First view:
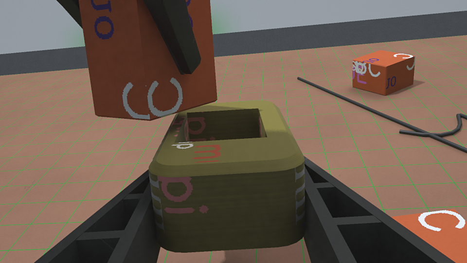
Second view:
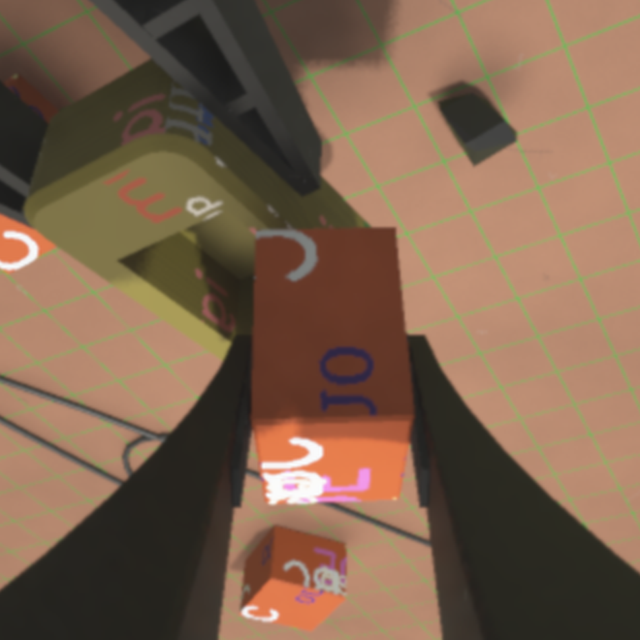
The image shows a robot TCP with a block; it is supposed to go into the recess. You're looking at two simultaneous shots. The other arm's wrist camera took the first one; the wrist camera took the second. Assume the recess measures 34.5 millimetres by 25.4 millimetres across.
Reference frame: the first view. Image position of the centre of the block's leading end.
(159, 108)

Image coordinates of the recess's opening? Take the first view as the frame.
(221, 123)

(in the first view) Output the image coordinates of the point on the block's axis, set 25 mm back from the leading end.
(150, 27)

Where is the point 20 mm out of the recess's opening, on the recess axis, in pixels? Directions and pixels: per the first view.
(217, 59)

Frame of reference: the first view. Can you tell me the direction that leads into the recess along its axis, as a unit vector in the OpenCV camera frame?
[0.06, 0.96, 0.28]

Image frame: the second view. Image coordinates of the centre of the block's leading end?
(326, 280)

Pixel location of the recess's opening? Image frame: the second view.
(230, 284)

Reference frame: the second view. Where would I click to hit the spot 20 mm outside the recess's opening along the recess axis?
(222, 378)

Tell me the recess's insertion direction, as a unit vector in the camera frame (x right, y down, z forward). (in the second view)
[0.00, -0.77, 0.64]

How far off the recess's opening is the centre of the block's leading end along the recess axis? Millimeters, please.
5.2 mm

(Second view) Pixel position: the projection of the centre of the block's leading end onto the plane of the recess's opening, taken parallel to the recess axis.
(326, 257)

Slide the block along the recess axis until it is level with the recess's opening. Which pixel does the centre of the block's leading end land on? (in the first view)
(161, 124)

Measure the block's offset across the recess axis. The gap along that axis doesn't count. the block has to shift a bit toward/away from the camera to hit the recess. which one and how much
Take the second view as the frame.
away, 9.5 mm

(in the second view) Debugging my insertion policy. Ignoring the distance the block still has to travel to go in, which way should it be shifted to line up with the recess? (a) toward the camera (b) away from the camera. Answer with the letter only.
b

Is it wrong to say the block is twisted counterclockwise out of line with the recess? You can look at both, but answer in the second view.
Yes

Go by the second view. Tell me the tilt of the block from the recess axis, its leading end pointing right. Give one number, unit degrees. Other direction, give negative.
-2

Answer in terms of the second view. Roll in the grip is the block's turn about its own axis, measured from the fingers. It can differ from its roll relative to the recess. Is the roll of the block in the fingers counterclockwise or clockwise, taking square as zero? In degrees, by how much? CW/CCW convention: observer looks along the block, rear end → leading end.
0°

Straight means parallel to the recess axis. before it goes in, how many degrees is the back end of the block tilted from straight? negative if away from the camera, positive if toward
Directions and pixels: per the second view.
-2°
